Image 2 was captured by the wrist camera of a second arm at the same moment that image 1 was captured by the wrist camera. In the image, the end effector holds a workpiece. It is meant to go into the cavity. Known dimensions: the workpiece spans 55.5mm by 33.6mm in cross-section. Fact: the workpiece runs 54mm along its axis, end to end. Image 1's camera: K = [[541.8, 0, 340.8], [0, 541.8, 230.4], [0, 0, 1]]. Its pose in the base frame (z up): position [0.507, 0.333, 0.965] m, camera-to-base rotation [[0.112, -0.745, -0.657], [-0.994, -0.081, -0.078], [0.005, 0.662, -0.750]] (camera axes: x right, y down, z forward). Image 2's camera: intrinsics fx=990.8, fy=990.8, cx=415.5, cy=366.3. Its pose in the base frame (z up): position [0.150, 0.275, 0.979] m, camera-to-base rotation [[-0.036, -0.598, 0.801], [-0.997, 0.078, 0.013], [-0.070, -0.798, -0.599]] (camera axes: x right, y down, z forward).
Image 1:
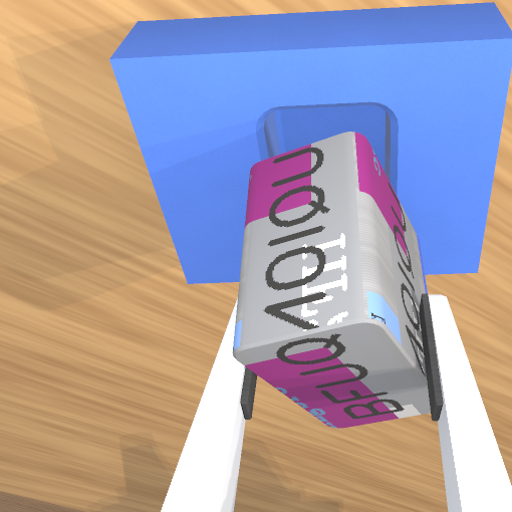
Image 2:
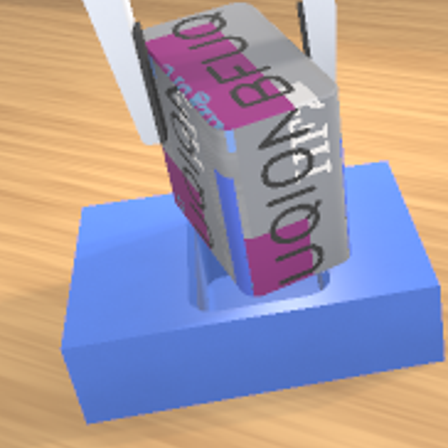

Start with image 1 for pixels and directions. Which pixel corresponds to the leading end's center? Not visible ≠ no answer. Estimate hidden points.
[341, 209]

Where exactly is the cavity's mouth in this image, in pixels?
[332, 195]

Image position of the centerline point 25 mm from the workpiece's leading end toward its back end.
[345, 280]

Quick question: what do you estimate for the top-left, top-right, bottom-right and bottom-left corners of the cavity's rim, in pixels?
[260, 114], [391, 107], [389, 260], [285, 264]

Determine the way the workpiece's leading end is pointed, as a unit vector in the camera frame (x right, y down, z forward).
[-0.04, -0.79, 0.62]

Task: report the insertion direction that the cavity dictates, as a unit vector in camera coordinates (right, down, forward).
[0.00, -0.66, 0.75]

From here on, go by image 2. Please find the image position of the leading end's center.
[260, 226]

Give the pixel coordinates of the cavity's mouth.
[254, 249]

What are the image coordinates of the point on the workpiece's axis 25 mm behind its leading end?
[248, 155]

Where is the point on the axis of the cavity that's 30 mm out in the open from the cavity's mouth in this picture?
[236, 155]

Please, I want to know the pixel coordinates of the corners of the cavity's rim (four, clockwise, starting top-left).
[192, 214], [303, 197], [325, 289], [196, 310]

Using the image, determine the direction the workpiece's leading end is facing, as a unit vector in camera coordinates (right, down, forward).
[0.01, 0.68, 0.73]

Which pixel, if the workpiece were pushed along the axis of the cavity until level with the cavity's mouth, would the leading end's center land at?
[264, 247]

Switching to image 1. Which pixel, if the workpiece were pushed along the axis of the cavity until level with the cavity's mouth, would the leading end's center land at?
[341, 195]

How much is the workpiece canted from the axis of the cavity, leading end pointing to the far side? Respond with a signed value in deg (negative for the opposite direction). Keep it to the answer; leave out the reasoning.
-10.4

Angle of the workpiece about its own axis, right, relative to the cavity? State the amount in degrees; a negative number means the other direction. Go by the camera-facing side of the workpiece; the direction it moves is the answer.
-20.1

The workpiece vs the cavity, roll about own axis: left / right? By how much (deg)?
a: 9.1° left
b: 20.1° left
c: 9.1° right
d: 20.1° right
b

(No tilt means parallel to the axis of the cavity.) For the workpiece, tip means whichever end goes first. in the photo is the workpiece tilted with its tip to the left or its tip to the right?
left

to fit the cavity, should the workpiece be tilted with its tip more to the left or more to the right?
right

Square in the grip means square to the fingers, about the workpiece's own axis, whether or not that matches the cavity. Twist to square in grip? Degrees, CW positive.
+23.0°

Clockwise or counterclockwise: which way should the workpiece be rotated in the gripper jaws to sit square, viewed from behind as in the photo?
Clockwise

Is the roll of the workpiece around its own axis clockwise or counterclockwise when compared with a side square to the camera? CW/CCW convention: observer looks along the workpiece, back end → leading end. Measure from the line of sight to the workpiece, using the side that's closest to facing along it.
Counterclockwise
